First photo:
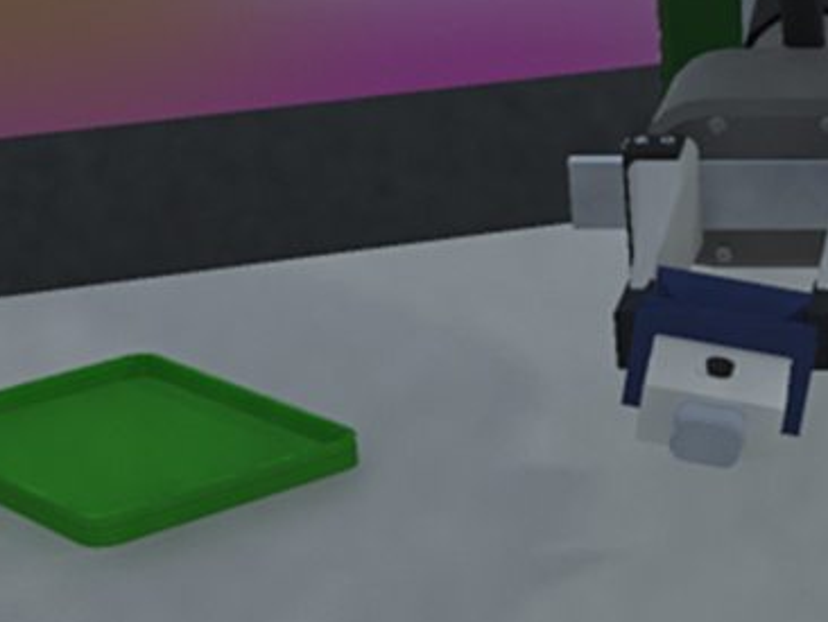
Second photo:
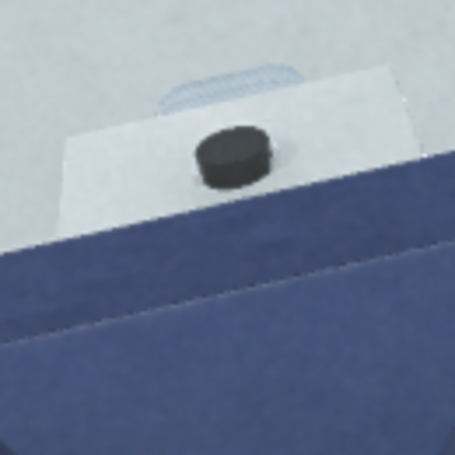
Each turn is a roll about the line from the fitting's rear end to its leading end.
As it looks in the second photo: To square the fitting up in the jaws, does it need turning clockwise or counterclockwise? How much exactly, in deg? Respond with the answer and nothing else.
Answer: clockwise, 12 degrees
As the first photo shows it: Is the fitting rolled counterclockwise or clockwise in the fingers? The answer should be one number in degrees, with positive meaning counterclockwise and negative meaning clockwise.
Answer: -12
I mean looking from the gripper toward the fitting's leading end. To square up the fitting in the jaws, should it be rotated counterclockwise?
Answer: no
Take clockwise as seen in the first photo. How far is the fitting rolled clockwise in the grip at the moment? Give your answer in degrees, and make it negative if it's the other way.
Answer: 12
